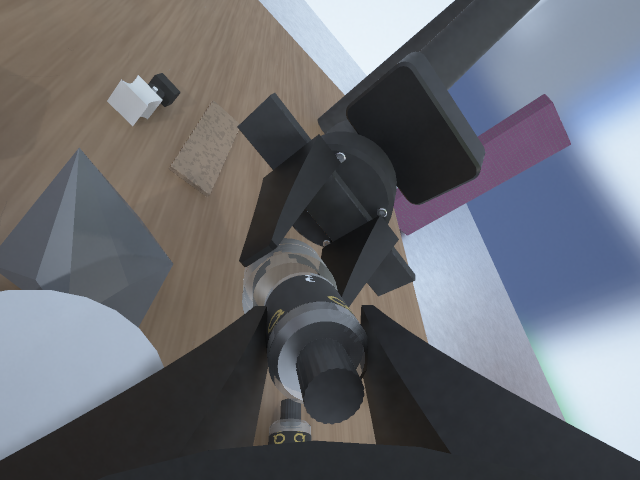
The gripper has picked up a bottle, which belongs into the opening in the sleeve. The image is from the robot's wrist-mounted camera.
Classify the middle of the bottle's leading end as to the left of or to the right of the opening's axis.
right
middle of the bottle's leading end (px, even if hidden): (301, 307)
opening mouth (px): (291, 299)
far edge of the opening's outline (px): (301, 331)
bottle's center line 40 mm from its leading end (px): (329, 382)
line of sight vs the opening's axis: 22°
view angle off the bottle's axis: 23°
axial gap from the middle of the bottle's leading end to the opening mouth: 7 mm
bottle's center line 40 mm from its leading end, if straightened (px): (328, 384)
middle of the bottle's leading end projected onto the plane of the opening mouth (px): (298, 298)
